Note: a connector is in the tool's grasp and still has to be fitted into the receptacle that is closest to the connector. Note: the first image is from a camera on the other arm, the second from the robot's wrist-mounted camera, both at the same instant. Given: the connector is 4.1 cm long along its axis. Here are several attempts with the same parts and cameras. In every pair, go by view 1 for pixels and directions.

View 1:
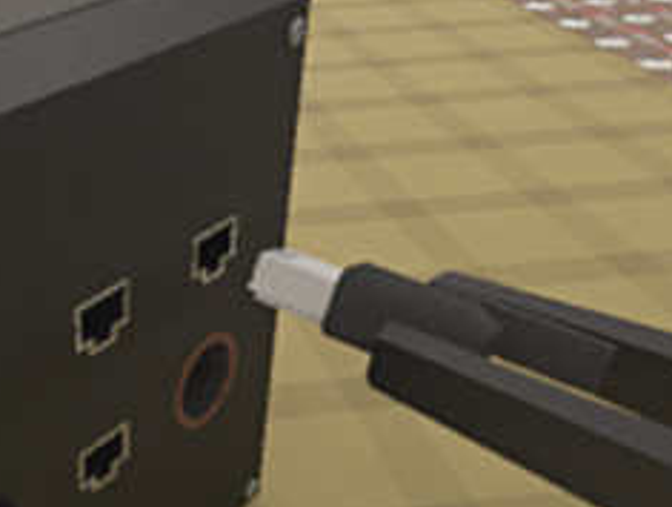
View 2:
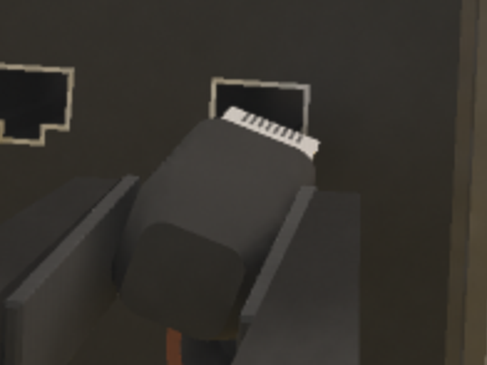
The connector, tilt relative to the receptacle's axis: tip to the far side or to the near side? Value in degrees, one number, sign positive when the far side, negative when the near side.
-6
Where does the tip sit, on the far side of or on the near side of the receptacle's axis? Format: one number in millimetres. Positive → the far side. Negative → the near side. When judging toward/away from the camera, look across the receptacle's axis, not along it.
4
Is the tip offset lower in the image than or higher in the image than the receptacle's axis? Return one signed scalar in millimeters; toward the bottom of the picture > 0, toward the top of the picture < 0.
0
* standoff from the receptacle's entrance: 9 mm

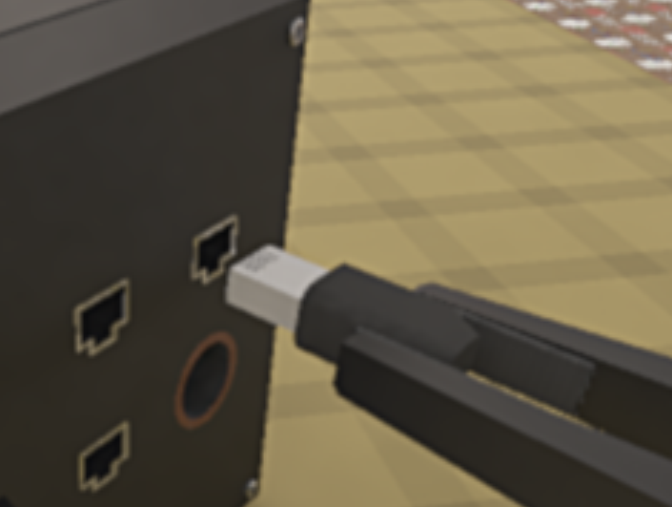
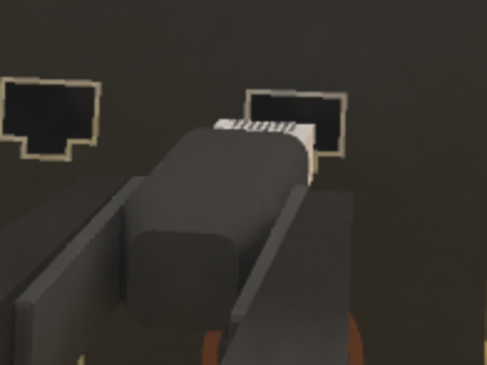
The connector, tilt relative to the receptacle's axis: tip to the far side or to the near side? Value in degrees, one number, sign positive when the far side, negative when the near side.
-1
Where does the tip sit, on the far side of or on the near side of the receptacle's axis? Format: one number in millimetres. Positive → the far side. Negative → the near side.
-1
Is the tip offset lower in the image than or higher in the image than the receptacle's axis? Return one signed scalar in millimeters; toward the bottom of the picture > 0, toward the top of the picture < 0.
2
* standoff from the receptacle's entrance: 9 mm

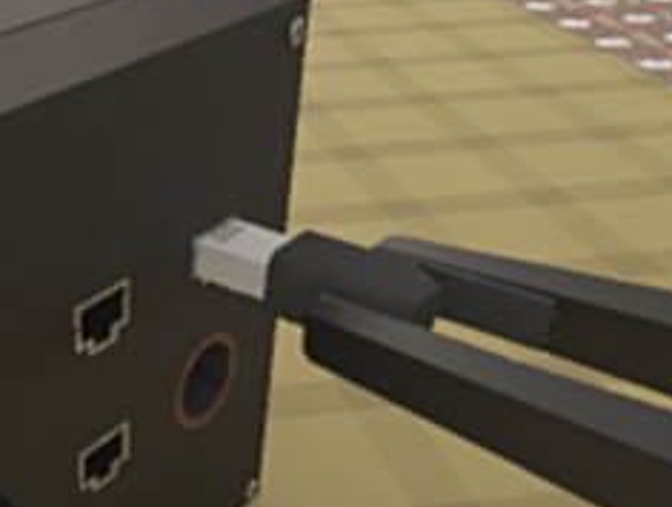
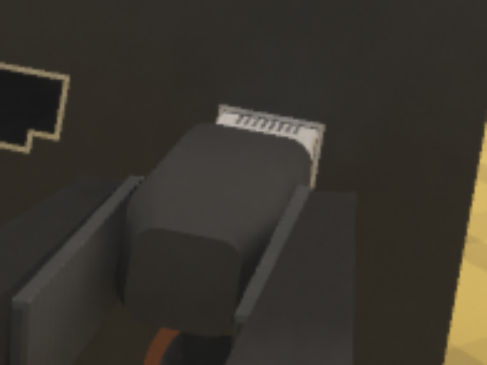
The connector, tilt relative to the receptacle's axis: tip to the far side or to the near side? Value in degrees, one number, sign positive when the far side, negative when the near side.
0
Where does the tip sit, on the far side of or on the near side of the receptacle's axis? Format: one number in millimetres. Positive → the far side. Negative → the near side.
0
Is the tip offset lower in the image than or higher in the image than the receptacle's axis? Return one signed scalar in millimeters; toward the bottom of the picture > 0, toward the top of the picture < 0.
0
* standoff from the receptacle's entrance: 0 mm

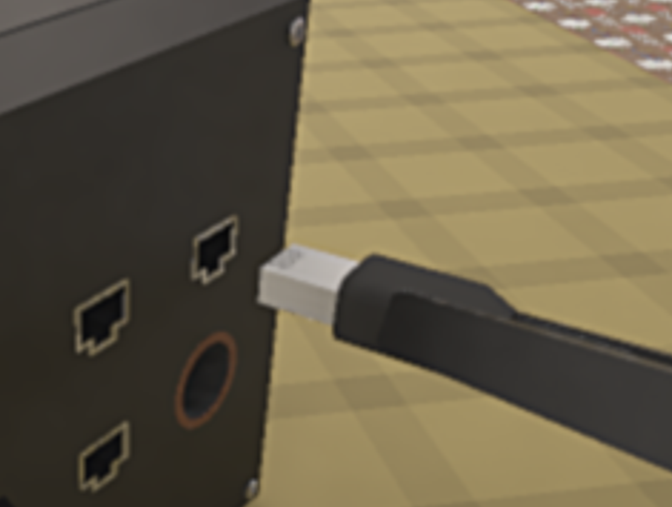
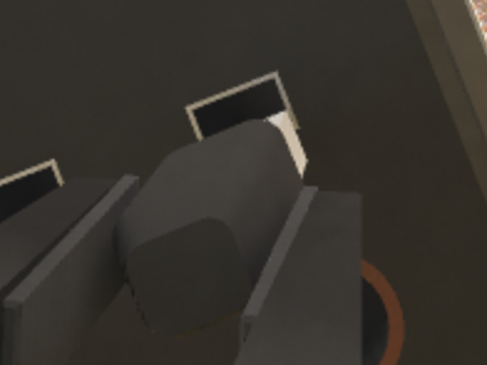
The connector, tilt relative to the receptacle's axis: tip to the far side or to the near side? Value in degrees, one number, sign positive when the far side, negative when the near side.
-3
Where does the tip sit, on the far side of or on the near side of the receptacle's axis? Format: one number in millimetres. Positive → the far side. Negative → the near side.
4
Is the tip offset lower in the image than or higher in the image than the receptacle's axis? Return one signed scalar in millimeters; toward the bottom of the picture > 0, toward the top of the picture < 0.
1
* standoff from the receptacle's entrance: 12 mm
